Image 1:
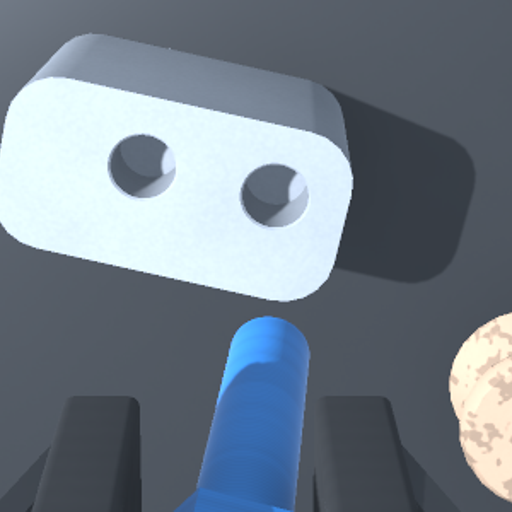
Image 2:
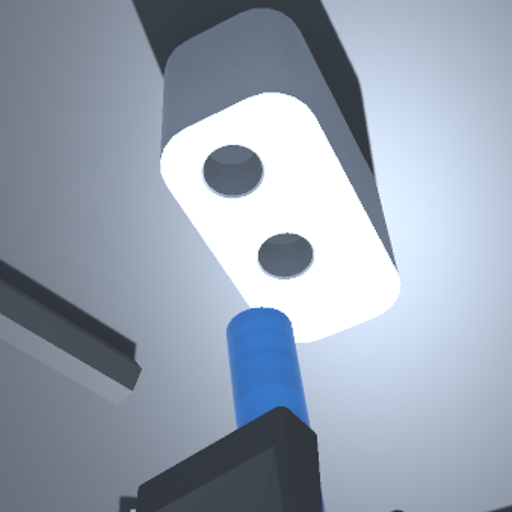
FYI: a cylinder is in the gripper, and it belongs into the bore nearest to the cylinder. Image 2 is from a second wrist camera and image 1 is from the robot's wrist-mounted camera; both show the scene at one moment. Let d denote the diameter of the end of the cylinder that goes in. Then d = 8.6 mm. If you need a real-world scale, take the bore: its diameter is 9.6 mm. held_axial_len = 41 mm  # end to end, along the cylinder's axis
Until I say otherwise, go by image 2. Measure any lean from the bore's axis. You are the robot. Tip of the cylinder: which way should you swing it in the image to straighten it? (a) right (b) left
a
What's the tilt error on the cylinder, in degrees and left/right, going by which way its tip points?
2.9° left
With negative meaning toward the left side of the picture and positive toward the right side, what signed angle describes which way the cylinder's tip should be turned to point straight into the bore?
+2.9°
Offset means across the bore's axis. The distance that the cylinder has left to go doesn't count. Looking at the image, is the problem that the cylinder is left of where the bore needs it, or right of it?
It's right of it.
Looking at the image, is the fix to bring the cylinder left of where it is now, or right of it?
The fix is to bring it left.
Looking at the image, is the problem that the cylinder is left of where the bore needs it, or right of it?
It's right of it.
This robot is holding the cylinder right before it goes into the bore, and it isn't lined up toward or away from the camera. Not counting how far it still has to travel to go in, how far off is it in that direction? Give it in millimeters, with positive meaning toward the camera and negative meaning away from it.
+1.8 mm
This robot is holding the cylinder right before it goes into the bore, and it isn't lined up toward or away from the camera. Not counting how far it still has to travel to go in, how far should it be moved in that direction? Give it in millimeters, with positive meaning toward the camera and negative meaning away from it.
-1.8 mm
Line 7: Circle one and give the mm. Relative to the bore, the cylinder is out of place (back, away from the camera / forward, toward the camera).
Forward, toward the camera, 1.8 mm
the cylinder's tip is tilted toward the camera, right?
yes
